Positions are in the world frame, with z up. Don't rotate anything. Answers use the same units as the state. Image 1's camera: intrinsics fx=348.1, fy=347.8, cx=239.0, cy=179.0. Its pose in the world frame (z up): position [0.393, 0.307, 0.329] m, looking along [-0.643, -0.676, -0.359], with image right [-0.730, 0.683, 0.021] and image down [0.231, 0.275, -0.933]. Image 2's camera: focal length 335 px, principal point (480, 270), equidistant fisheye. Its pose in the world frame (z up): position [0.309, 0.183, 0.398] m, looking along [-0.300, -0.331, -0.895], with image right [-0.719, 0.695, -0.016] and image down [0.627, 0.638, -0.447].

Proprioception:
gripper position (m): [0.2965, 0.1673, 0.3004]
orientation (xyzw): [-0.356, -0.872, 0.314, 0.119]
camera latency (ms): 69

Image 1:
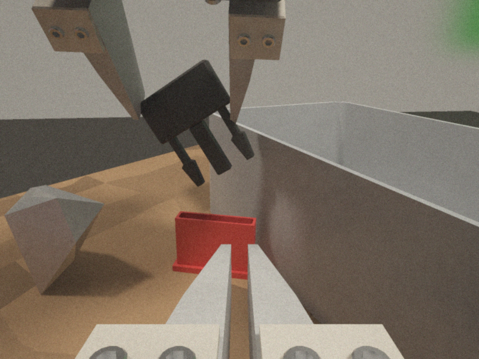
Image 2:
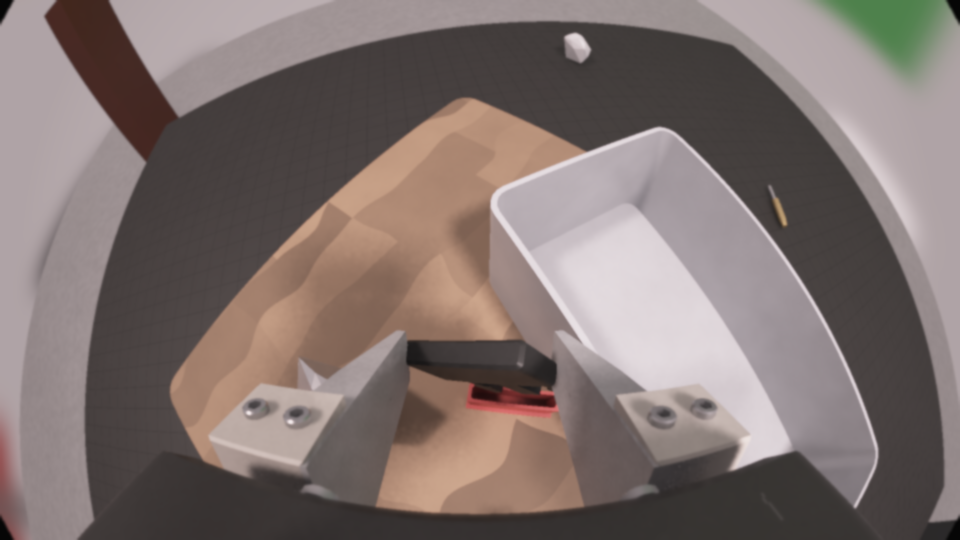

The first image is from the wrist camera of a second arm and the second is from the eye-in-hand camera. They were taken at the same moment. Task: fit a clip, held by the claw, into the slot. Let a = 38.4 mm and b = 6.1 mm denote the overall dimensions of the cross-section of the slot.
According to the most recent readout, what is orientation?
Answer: [-0.356, -0.872, 0.314, 0.119]
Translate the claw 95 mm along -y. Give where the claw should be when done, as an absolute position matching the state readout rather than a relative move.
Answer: [0.2965, 0.0723, 0.3004]
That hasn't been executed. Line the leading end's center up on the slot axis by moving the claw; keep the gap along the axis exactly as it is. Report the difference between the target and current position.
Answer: [0.0041, -0.0026, 0.0000]
